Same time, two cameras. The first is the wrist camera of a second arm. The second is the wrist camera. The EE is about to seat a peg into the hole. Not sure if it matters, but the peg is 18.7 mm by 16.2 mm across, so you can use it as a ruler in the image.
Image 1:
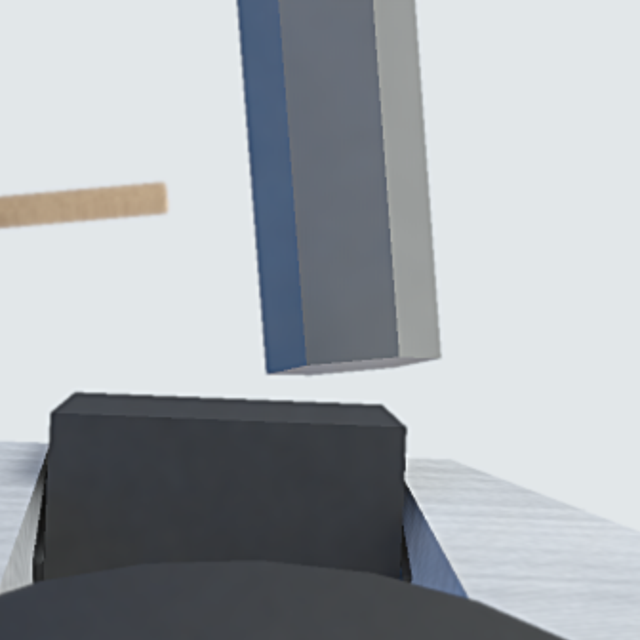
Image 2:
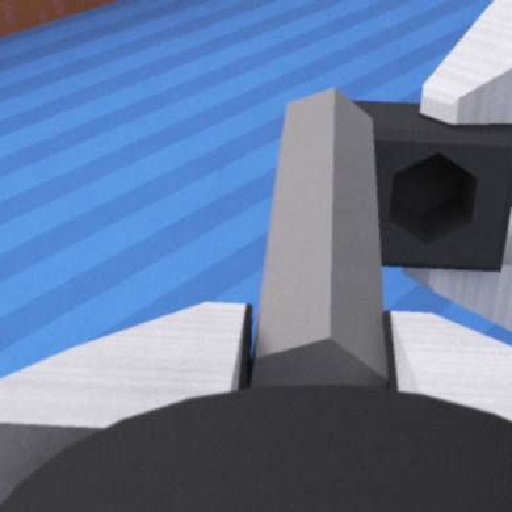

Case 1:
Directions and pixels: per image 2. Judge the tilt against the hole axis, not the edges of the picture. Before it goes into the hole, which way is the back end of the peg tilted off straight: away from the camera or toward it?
The back end is tilted 6° away from the camera.
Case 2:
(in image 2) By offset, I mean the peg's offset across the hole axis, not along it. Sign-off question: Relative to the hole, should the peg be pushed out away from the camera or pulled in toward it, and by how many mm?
Out away from the camera, 19.6 mm
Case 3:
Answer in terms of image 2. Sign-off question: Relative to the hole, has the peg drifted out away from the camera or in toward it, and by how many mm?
In toward the camera, 19.6 mm
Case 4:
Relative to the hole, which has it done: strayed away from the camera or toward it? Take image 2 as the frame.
toward
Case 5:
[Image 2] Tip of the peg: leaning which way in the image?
Right
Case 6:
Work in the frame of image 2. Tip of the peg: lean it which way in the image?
Left
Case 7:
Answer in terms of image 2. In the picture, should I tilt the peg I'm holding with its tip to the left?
Yes
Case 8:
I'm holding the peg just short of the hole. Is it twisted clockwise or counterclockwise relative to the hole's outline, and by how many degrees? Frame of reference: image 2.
Clockwise, 7 degrees.
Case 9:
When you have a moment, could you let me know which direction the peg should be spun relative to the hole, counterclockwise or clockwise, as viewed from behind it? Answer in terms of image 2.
Counterclockwise
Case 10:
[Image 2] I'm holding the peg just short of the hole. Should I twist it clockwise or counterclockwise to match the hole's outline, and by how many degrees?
Counterclockwise, 7 degrees.
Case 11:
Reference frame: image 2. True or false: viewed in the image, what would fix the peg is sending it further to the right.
True
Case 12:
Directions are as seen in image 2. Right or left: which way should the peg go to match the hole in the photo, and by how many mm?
Right, 17.5 mm
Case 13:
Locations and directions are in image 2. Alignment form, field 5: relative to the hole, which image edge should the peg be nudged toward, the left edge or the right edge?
Right edge
